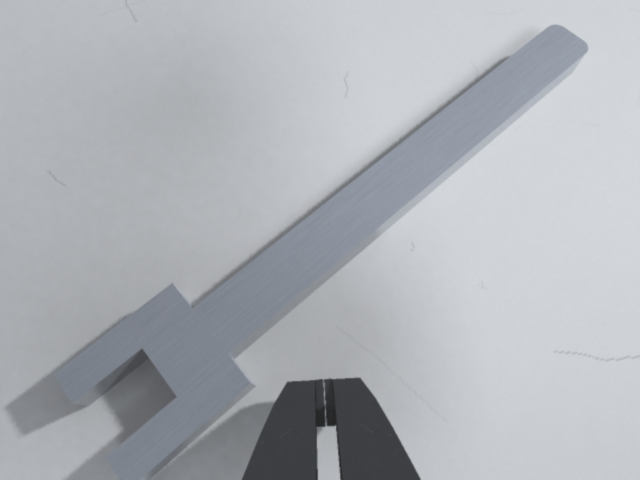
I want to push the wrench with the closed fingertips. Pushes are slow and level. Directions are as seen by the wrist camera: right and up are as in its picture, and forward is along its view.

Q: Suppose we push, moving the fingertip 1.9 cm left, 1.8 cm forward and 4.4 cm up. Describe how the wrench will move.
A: It slides, and turns clockwise by about 20° (seen from above).

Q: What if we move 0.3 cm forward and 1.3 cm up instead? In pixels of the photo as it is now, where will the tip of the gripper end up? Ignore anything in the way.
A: (324, 334)
